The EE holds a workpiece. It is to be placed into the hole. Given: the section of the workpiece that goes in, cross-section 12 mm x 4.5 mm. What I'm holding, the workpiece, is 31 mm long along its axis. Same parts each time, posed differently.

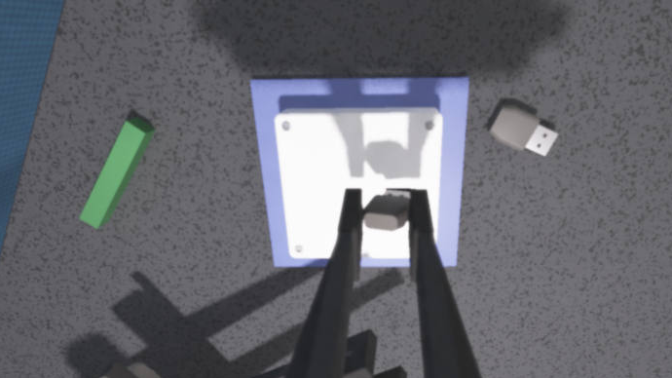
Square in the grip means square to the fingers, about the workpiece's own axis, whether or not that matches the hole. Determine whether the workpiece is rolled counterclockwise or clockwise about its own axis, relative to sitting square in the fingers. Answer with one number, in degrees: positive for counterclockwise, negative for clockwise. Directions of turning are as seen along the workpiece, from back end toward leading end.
0
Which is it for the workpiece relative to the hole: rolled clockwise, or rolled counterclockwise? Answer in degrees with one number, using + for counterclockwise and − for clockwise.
-1
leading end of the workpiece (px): [398, 195]
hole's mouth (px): [398, 192]

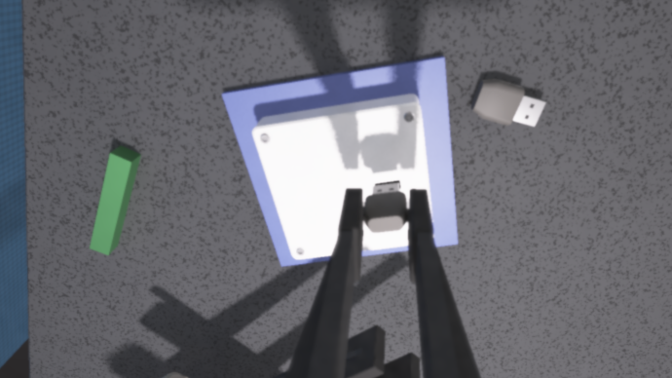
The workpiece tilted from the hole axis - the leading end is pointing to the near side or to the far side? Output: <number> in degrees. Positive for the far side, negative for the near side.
0
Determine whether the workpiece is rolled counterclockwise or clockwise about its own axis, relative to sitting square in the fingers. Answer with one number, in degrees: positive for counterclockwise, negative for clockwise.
8
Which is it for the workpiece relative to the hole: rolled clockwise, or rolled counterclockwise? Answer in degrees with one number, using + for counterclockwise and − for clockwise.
-1
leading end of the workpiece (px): [386, 188]
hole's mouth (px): [387, 186]

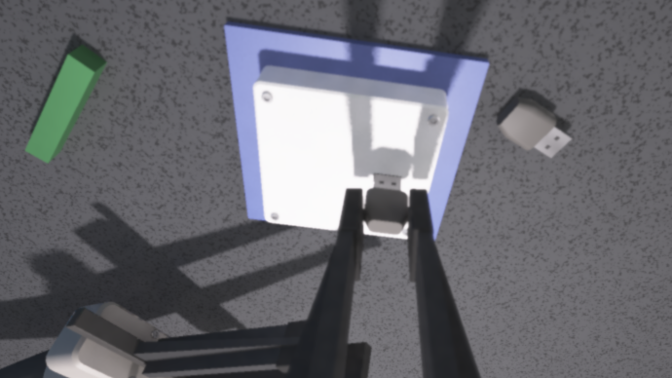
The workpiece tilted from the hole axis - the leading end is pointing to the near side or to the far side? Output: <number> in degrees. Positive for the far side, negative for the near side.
0
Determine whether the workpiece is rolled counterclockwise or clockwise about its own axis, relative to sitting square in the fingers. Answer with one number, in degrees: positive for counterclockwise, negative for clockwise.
-7
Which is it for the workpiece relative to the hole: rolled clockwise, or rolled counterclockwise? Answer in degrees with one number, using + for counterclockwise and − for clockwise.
0
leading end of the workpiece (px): [387, 179]
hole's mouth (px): [387, 179]

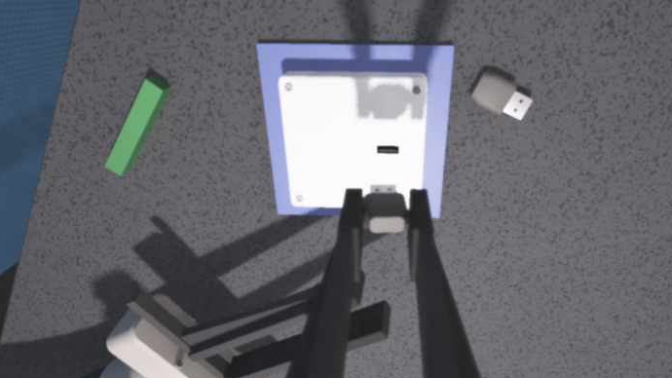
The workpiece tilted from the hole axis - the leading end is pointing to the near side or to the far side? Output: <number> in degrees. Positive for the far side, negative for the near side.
-2
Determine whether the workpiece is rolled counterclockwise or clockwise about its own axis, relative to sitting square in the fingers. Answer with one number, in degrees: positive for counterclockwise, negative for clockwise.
0
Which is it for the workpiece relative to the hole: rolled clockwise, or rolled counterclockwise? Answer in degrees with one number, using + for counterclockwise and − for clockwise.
0
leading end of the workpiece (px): [382, 188]
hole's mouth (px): [387, 149]

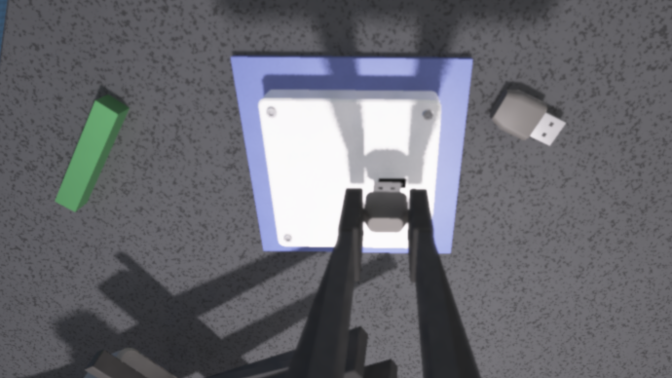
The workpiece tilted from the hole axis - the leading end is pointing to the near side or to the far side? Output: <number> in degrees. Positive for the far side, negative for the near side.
-3
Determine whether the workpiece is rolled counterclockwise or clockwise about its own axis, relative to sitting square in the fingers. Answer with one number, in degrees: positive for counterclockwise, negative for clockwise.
0
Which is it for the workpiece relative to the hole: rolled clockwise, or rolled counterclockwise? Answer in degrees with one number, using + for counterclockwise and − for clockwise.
0
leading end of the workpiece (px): [386, 186]
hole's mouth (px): [392, 183]

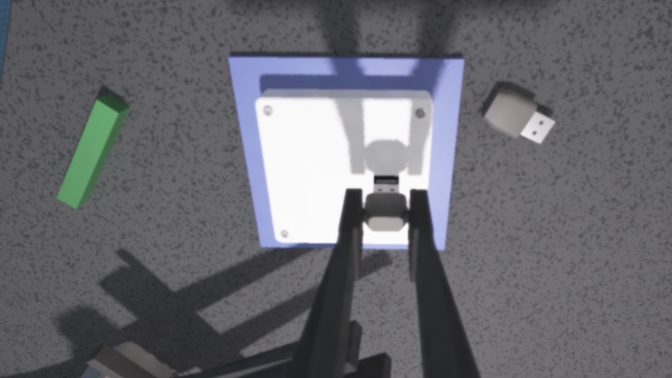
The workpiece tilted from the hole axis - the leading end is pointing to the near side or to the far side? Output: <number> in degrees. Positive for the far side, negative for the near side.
0
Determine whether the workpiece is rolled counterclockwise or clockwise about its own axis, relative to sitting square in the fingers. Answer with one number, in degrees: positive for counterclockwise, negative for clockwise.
0
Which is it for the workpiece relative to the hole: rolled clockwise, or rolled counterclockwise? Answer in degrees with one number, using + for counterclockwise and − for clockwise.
0
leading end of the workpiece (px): [386, 188]
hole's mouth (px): [386, 180]

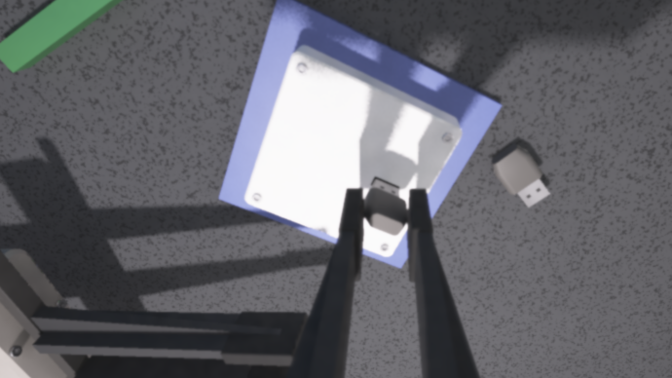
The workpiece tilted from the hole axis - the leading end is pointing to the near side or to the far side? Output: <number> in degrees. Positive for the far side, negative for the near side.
0
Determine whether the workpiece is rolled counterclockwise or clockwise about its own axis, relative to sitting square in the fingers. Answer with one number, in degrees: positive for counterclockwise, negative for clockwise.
-25
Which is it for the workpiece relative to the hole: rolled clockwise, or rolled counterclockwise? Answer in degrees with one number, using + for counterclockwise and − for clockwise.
0
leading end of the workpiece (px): [385, 187]
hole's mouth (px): [385, 186]

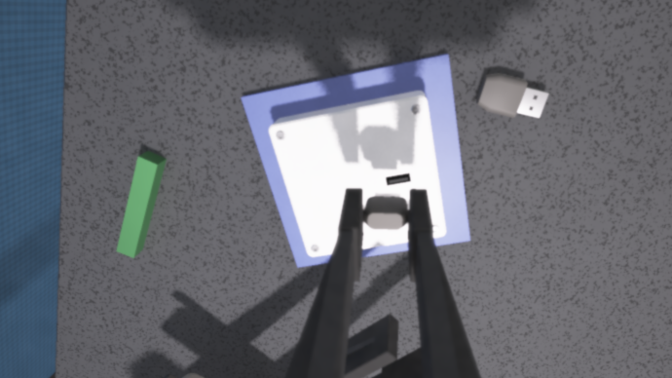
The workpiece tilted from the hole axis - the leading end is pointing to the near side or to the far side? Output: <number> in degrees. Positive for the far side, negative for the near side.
5
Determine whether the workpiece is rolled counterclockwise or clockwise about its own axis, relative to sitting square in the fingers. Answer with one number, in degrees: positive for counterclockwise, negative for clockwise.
0
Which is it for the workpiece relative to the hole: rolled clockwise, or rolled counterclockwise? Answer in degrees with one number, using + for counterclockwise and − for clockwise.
-12
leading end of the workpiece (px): [387, 197]
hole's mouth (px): [398, 179]
